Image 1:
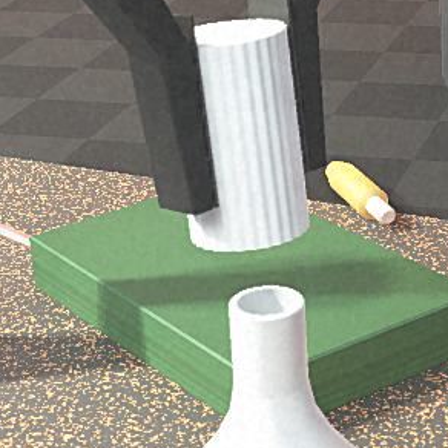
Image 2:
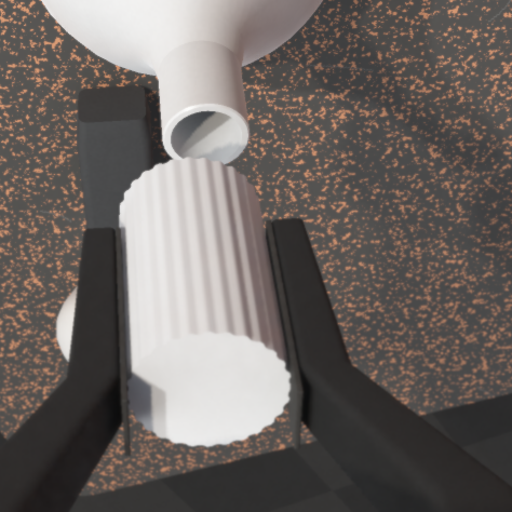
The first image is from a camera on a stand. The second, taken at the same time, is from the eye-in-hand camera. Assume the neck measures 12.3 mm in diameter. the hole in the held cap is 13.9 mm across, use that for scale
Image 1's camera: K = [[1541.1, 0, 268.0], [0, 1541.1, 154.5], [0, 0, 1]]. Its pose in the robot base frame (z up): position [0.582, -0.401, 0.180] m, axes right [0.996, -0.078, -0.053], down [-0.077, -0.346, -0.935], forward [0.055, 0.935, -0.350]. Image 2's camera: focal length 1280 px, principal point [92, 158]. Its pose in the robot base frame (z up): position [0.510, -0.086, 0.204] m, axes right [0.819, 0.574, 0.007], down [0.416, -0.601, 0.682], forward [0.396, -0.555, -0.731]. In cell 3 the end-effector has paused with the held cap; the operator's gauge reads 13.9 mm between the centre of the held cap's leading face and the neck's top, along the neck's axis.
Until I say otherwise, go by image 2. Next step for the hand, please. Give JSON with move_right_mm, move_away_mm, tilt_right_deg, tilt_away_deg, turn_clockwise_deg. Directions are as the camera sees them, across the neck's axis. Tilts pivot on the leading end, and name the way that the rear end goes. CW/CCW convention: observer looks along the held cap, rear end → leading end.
{"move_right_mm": 3.3, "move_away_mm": -0.6, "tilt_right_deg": -1, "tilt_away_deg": 6, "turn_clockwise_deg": 0}
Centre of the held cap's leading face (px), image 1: [250, 230]
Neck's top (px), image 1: [266, 301]
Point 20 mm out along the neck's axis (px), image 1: [259, 187]
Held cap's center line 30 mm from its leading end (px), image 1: [226, 45]
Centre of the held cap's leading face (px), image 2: [189, 213]
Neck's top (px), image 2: [206, 138]
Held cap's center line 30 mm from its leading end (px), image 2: [207, 379]
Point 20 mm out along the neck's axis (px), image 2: [217, 241]
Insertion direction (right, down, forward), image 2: [-0.01, -0.68, 0.73]
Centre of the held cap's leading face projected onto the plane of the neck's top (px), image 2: [183, 143]
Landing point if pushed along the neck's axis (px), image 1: [255, 310]
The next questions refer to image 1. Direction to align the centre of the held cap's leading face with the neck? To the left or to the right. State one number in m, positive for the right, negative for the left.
0.0019
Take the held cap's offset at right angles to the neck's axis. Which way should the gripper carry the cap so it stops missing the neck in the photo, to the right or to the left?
It should carry it to the right.
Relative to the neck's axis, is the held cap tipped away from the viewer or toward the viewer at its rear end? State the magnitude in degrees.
Away, 5°
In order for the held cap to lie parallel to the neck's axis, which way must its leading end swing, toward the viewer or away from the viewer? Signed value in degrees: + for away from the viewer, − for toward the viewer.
5
